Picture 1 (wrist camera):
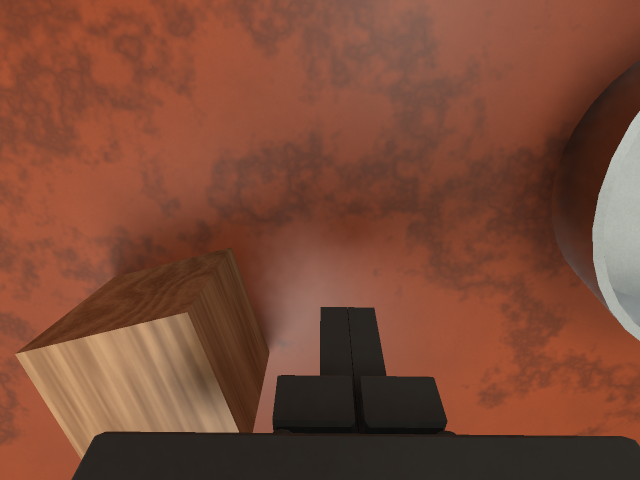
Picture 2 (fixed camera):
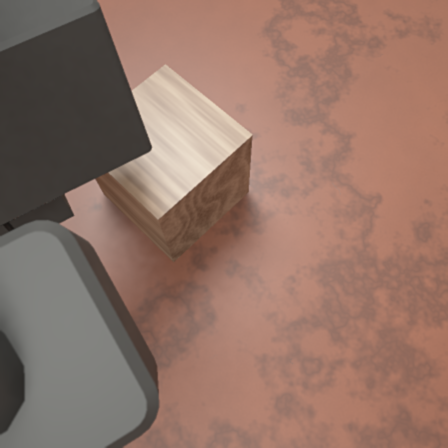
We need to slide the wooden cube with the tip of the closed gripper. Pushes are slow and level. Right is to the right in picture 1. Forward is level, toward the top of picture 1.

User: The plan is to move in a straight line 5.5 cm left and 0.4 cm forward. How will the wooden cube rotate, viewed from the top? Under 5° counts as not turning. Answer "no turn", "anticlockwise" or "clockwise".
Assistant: anticlockwise

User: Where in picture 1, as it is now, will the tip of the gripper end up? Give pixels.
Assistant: (185, 307)

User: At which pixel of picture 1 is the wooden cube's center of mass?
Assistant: (171, 353)

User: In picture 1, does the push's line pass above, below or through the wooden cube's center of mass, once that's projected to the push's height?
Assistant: Above it
